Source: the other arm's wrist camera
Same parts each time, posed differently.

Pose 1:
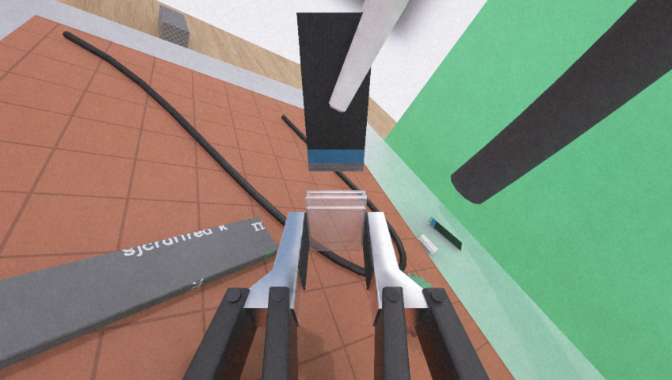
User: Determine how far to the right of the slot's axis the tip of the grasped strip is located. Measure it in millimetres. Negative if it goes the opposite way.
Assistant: 0

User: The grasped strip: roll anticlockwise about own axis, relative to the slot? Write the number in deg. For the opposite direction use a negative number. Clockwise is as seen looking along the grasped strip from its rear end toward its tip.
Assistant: 0

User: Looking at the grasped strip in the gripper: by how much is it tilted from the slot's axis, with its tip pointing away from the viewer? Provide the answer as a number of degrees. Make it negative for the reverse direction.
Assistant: 0

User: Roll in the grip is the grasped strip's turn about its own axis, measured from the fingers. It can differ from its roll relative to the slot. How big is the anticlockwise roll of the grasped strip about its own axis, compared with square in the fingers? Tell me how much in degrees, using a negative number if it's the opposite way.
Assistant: 0
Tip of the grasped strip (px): (335, 170)
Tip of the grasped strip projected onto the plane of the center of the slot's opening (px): (335, 193)
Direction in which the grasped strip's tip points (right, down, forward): [0.00, 0.81, 0.59]
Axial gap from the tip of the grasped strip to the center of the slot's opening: 12 mm

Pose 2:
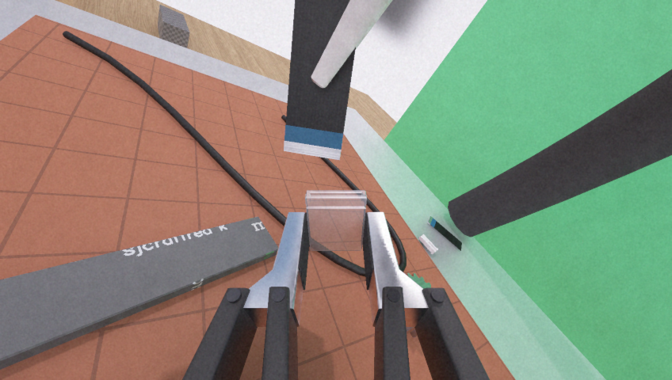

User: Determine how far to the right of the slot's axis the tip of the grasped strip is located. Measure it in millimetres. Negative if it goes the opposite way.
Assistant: -10

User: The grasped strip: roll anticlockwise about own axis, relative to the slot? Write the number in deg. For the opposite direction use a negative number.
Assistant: -11

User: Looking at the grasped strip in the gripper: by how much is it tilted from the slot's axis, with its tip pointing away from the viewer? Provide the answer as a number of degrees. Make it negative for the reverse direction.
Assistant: -19

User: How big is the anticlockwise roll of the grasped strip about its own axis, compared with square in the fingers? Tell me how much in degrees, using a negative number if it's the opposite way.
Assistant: -1
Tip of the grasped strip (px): (311, 155)
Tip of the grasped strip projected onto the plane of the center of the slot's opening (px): (314, 195)
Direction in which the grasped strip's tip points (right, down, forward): [-0.14, 0.95, 0.29]
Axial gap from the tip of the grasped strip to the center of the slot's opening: 20 mm

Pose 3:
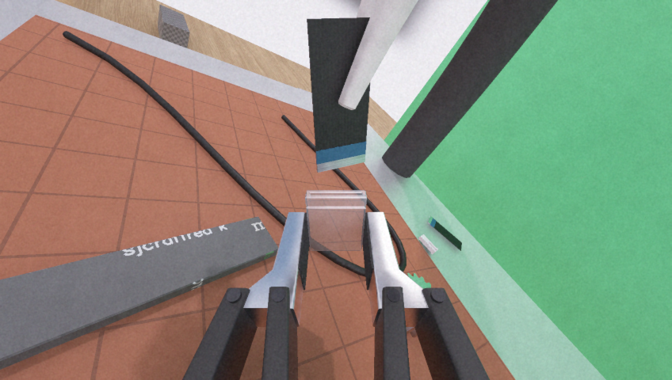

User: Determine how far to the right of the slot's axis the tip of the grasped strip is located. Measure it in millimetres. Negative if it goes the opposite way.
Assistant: 2

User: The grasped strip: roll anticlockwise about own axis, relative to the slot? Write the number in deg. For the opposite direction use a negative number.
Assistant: 22

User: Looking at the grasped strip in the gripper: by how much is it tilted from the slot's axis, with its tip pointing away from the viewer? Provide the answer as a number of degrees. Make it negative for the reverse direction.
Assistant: 1

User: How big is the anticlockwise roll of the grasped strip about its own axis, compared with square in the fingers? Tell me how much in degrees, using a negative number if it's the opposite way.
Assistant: 0
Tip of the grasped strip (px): (341, 166)
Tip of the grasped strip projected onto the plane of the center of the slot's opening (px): (341, 186)
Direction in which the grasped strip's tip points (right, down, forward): [0.01, 0.80, 0.60]
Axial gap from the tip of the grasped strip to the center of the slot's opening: 11 mm

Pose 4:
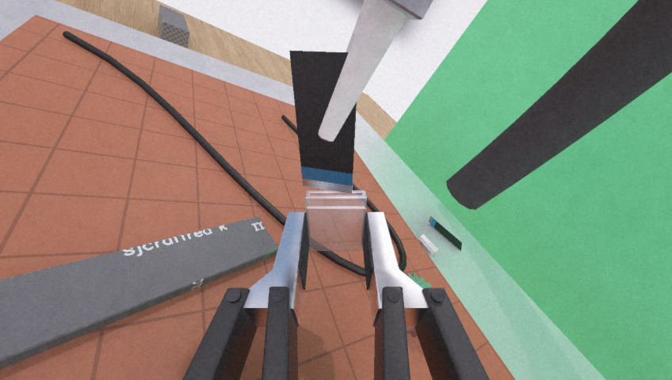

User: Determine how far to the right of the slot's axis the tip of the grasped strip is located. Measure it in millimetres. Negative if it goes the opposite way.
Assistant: -4

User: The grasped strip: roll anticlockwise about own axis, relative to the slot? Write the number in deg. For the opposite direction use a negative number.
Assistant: -15

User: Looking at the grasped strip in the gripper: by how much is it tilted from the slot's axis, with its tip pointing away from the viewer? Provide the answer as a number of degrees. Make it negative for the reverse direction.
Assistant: 0

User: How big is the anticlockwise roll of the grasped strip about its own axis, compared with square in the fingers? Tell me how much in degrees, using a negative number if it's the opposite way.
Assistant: -15
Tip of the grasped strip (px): (326, 189)
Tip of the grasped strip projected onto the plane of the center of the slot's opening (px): (327, 192)
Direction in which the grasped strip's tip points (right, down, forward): [0.00, 0.81, 0.59]
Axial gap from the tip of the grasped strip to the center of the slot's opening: 2 mm

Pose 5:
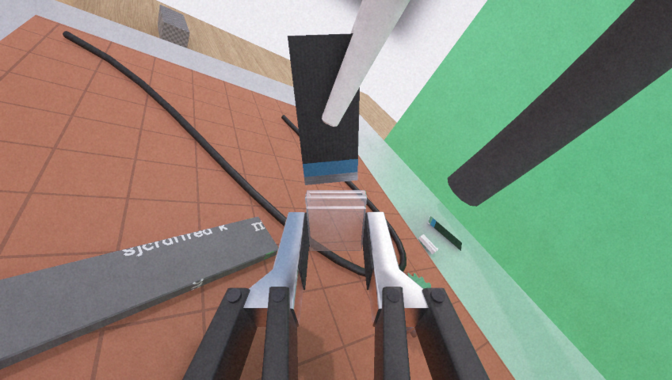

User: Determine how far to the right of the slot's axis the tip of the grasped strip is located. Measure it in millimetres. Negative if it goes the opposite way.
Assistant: -2

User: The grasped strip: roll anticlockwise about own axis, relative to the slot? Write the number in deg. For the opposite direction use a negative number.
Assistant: 8

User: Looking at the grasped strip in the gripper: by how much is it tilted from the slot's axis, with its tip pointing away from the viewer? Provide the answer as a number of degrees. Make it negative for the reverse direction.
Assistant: -2

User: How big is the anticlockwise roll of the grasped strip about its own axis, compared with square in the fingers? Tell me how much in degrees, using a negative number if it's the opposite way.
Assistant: 8
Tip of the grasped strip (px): (331, 182)
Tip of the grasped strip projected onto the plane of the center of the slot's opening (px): (331, 194)
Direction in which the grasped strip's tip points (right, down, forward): [0.03, 0.83, 0.56]
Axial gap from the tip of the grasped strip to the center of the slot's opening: 7 mm

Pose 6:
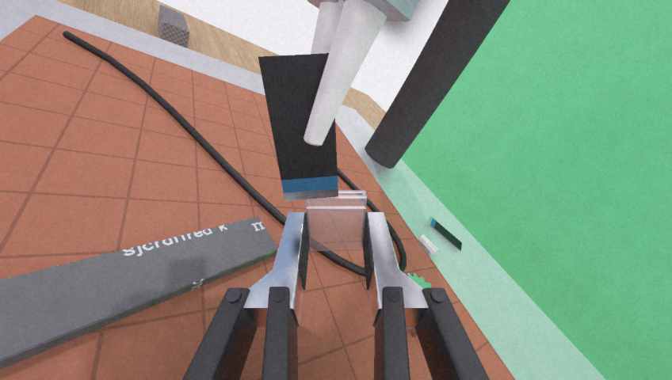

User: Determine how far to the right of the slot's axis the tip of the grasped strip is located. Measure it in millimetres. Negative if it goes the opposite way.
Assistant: -10

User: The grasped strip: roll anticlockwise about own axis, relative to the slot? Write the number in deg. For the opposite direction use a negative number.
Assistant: 5

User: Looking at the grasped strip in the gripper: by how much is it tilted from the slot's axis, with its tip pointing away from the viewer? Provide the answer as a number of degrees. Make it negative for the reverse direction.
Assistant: -4

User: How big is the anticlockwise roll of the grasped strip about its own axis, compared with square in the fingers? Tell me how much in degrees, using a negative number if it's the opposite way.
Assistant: -24
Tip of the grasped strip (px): (311, 198)
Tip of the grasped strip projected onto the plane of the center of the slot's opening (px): (312, 201)
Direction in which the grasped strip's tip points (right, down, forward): [0.04, 0.85, 0.53]
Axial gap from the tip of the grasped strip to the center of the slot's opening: 2 mm

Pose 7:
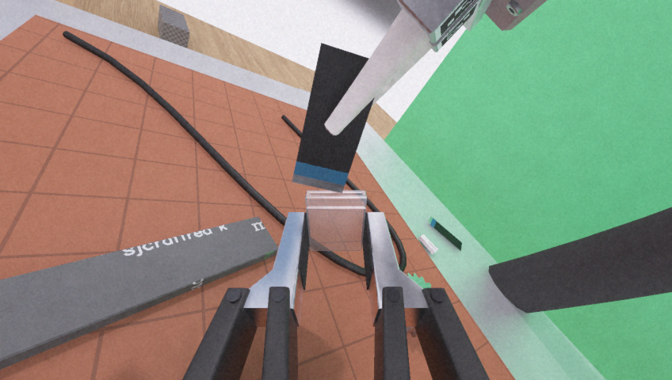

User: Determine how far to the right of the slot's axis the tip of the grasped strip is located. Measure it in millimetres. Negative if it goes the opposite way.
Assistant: -8

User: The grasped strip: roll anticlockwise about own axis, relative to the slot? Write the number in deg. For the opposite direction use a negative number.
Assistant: 1

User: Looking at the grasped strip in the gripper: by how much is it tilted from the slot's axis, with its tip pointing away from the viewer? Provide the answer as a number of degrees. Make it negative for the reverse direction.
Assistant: -5

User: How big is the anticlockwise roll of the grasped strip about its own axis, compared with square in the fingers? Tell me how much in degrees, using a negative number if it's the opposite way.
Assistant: 26
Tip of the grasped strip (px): (317, 187)
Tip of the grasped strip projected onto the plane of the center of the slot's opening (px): (317, 193)
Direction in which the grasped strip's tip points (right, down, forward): [-0.27, 0.83, 0.49]
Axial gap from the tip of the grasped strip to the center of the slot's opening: 3 mm

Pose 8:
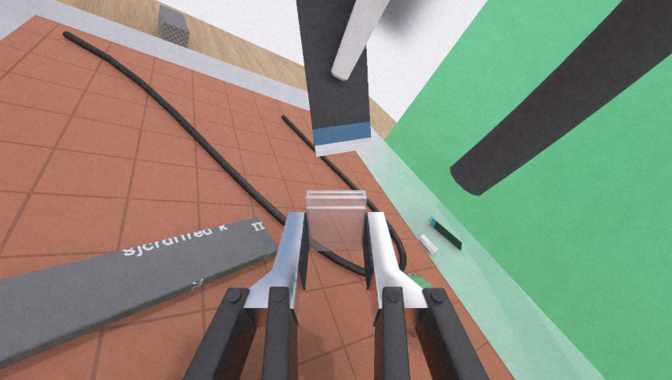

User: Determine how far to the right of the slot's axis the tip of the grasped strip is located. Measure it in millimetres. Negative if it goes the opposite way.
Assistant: 3

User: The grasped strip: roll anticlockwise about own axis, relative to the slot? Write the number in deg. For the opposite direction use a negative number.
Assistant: 19

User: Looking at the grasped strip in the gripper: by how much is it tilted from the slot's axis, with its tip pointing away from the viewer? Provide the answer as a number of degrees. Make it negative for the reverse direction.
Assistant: -16

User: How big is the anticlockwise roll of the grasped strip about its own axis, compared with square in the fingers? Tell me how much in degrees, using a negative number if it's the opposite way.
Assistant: 20
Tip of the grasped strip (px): (344, 151)
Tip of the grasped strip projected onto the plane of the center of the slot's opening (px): (343, 196)
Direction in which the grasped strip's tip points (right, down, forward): [0.10, 0.94, 0.34]
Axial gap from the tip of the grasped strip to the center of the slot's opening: 22 mm
